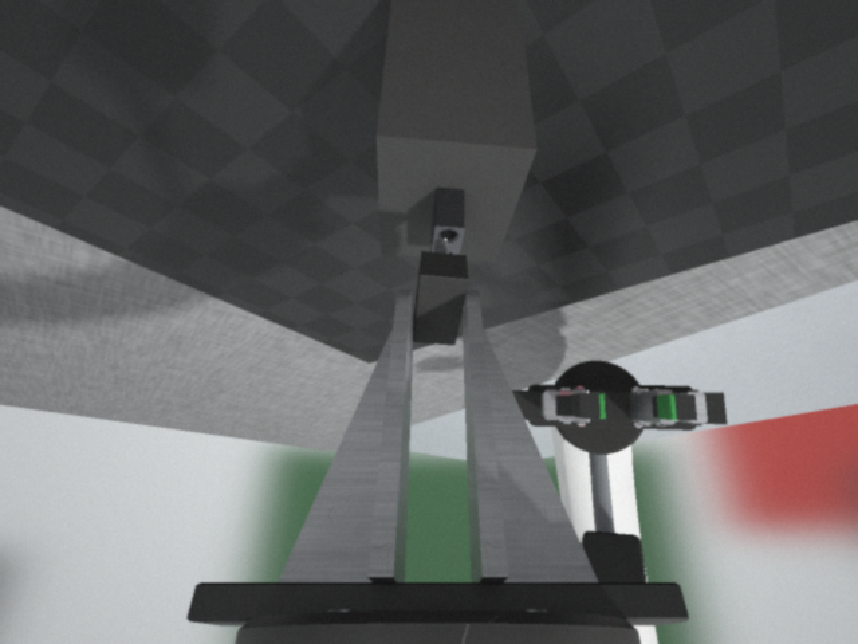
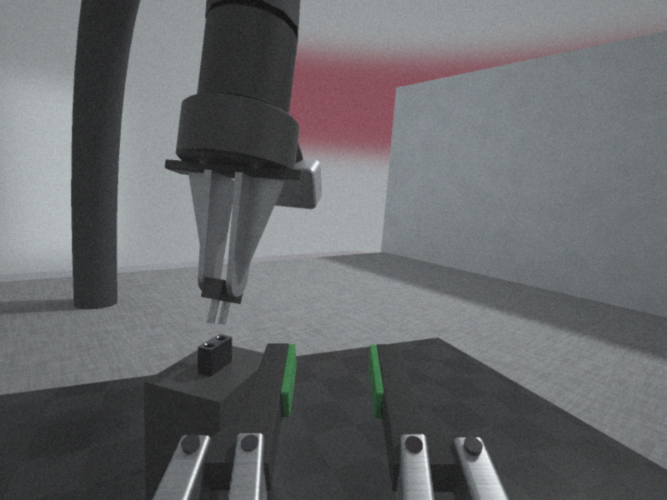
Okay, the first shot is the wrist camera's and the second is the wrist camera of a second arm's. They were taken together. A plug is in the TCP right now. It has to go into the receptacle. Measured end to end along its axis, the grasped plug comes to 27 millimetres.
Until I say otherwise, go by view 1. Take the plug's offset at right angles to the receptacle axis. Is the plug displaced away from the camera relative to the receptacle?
No

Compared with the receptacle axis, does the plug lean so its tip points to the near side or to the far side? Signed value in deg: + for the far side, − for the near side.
22

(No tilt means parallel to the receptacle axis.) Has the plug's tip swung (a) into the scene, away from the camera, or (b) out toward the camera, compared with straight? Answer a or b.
a
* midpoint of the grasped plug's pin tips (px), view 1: [438, 260]
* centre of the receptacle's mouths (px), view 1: [446, 247]
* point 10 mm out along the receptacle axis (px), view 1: [446, 271]
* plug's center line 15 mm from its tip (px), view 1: [438, 288]
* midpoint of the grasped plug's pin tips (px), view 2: [216, 323]
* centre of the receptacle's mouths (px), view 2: [215, 341]
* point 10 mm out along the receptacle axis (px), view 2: [216, 325]
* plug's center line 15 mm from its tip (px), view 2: [221, 299]
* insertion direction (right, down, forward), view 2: [-0.07, 0.98, 0.16]
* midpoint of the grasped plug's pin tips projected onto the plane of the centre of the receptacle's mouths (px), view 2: [215, 337]
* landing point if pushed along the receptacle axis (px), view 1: [438, 238]
